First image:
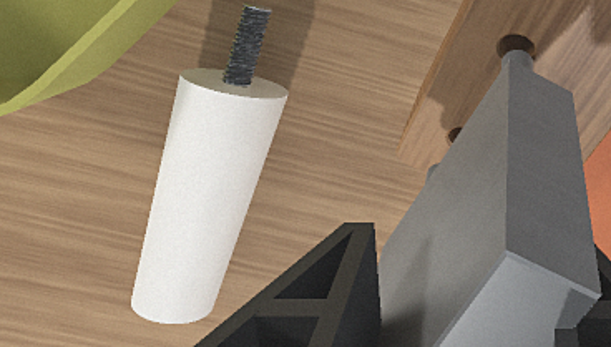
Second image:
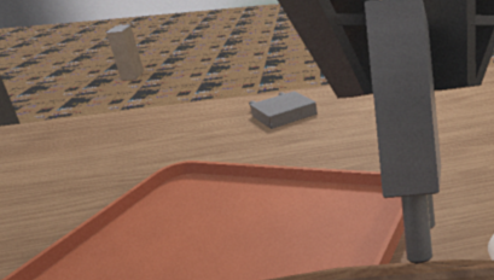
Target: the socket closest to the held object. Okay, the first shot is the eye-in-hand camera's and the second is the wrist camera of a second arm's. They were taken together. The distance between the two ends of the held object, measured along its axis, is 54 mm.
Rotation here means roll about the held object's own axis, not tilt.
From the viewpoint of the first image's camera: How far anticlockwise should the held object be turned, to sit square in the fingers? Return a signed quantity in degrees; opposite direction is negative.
31
